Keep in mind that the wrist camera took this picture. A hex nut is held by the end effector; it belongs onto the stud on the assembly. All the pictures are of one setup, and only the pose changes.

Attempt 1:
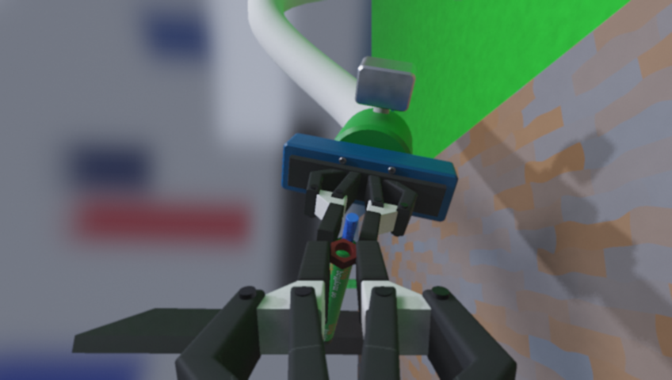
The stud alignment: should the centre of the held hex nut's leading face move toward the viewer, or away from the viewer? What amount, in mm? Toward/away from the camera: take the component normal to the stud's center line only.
28 mm away
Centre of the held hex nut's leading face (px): (341, 257)
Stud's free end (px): (352, 217)

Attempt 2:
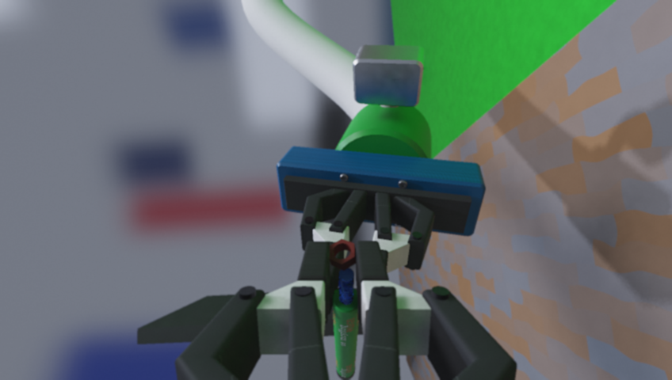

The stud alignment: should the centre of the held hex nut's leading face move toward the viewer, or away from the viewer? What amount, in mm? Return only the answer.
6 mm toward
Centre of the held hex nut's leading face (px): (343, 258)
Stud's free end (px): (346, 273)

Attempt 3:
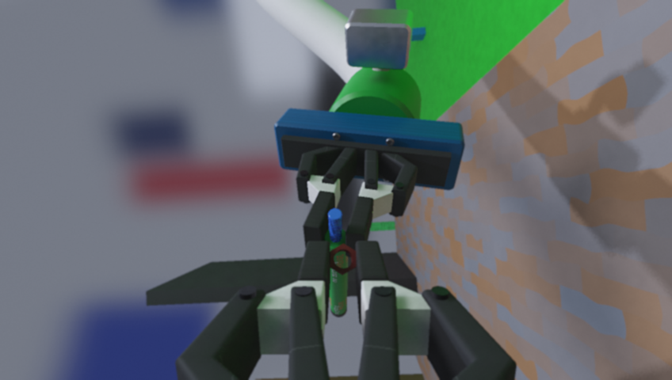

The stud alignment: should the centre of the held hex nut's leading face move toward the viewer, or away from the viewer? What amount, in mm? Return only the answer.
23 mm away
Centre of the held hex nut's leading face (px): (342, 260)
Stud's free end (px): (335, 213)

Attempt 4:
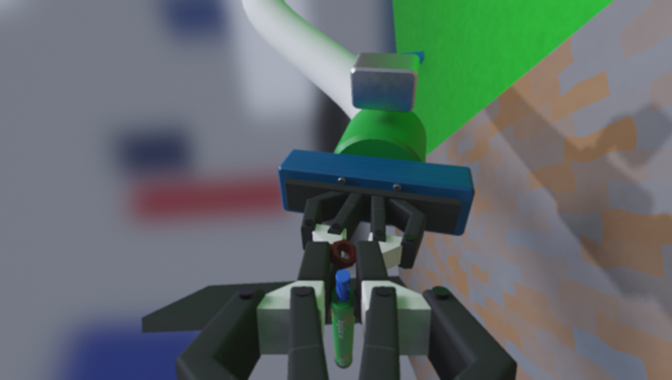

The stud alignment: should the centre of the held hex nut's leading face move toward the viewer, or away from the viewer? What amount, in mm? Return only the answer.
1 mm toward
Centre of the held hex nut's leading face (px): (340, 258)
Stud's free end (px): (343, 275)

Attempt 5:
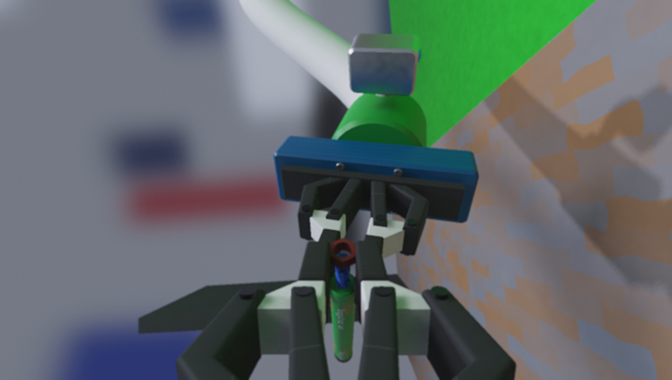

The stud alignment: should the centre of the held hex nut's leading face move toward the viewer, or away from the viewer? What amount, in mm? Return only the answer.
0 mm
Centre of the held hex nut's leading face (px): (342, 257)
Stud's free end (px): (342, 259)

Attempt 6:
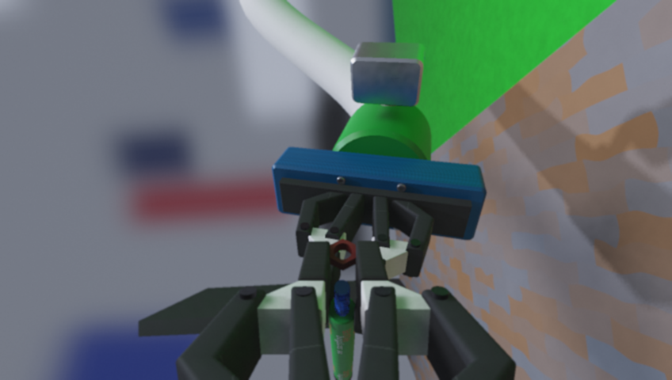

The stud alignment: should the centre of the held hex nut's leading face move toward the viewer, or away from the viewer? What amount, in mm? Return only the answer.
12 mm toward
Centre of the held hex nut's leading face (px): (342, 258)
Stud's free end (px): (341, 287)
